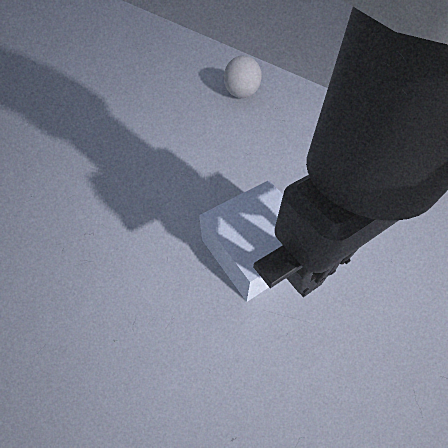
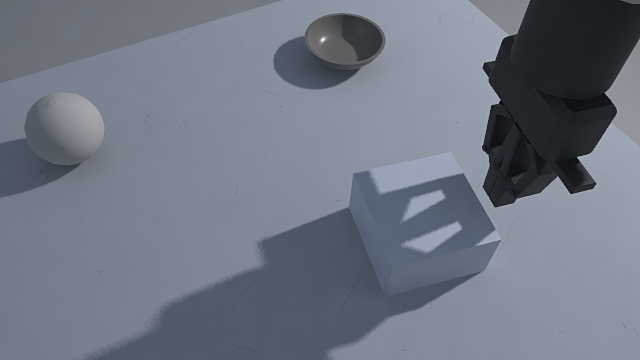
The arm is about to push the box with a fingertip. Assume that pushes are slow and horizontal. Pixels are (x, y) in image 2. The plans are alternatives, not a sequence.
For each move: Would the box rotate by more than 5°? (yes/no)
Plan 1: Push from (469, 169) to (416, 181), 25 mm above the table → yes
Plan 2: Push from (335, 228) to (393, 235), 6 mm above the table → no
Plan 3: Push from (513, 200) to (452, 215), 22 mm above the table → no
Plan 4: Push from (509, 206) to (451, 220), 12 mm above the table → no
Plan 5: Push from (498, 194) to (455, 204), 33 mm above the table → no
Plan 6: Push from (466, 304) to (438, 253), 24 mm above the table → no
